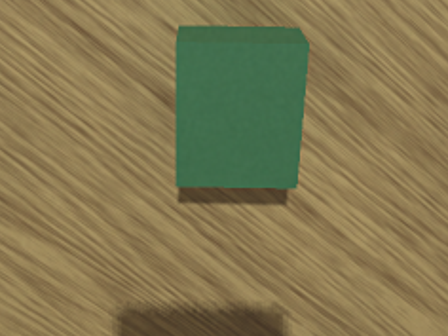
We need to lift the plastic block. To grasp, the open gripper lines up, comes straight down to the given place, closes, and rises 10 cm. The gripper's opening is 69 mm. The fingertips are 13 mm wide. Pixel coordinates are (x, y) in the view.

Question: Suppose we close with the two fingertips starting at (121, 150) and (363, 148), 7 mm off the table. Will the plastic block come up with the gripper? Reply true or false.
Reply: true
